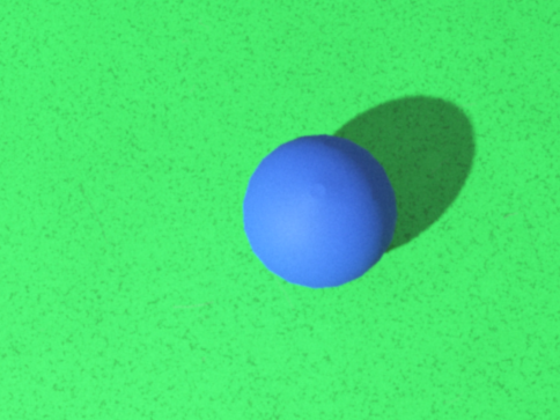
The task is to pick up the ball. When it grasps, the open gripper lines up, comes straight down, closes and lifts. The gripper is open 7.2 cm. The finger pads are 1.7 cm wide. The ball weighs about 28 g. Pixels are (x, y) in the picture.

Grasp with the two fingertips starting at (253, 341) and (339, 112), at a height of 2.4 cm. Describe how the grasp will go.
It's held firmly, and lifts cleanly.
